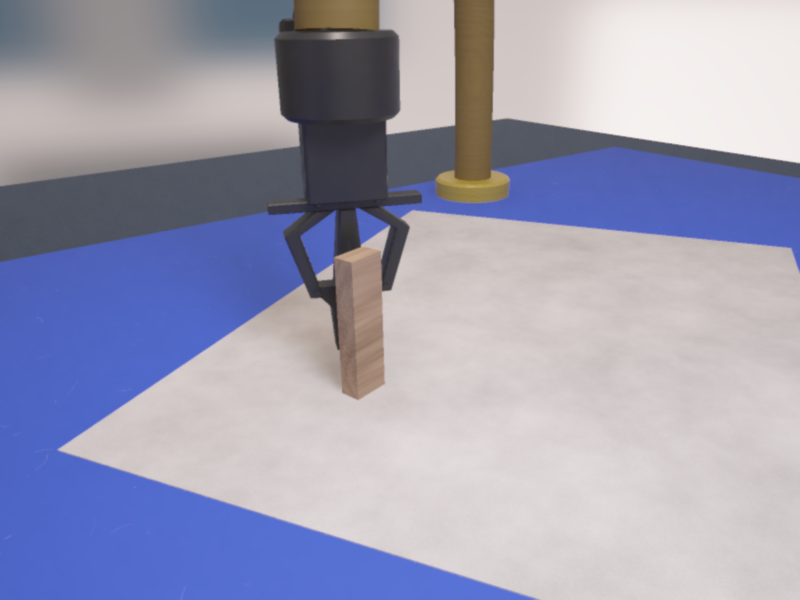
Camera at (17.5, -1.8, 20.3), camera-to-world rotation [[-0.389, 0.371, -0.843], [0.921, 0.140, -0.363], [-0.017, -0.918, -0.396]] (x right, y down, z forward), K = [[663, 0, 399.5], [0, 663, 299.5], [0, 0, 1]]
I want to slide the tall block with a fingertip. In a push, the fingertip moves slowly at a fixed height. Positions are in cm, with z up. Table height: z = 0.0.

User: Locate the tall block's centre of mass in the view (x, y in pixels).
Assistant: (360, 324)
